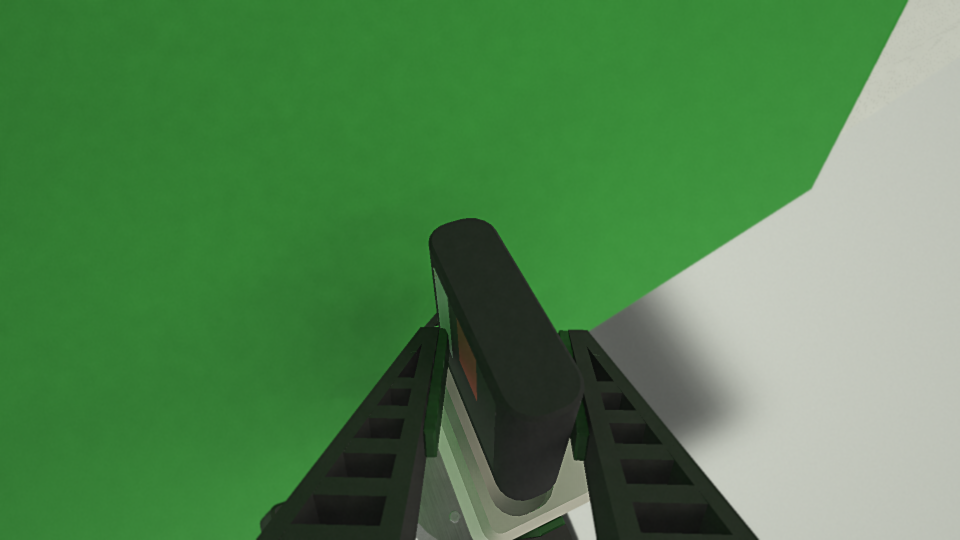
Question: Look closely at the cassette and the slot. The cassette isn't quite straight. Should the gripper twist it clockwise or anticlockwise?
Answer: anticlockwise
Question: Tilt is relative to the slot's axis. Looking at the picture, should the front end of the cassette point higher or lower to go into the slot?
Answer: higher
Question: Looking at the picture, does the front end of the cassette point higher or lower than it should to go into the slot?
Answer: lower
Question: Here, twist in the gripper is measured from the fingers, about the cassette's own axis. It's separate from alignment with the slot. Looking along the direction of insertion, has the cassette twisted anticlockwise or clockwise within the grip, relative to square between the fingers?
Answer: anticlockwise
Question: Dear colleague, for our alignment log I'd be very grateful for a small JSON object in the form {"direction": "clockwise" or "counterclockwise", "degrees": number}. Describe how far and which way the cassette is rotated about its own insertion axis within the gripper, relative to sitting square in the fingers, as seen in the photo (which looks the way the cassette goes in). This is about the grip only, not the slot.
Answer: {"direction": "counterclockwise", "degrees": 23}
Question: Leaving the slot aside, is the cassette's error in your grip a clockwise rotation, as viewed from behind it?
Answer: No
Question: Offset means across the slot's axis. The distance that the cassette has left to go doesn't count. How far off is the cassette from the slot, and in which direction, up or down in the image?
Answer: 1 mm up
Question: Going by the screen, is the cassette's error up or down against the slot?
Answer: The error is up on the screen.
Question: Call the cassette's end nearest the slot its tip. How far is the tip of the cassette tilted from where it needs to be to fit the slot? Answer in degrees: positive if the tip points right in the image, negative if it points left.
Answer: +5°
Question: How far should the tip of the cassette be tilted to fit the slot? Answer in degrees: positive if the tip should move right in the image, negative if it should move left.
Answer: -5°
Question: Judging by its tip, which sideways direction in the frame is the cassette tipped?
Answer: Right
